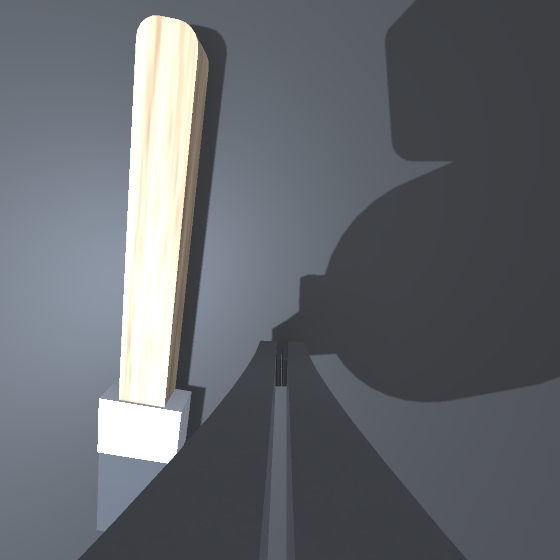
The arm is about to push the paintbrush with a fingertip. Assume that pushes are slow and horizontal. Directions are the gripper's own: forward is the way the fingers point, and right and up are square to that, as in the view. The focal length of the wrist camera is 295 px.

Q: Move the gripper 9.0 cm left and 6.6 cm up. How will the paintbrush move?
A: It slides, and turns counterclockwise by about 30° (seen from above).

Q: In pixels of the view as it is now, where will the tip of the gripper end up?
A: (21, 171)

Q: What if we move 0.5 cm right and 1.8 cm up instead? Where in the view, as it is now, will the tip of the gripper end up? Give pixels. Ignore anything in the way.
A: (295, 308)
